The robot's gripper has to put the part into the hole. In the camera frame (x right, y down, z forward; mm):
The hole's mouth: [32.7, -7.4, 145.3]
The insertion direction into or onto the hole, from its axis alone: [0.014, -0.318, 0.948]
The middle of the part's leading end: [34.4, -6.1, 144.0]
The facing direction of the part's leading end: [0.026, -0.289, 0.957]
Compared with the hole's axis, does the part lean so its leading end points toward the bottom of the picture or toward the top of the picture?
Down

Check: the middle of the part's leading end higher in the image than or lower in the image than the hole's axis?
Lower

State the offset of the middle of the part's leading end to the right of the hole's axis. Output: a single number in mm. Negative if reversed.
+2

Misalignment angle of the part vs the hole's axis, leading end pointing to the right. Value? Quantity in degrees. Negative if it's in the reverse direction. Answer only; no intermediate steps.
+1
